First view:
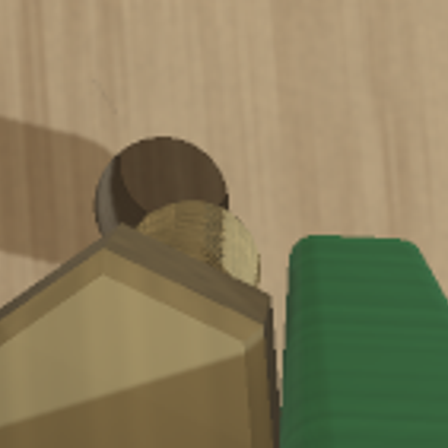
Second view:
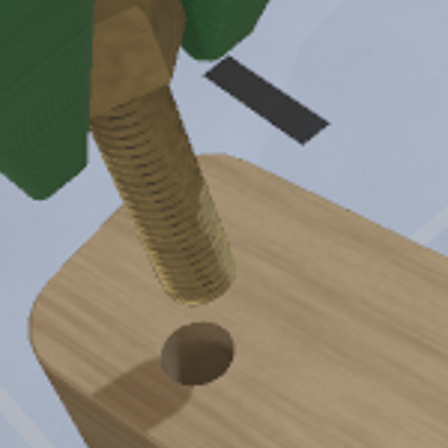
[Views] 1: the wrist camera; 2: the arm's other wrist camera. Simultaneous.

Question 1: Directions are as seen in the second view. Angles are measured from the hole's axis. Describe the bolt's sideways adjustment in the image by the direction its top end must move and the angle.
Right, 1.8°
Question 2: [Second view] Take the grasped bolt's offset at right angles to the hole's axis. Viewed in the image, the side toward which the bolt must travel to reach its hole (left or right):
Left
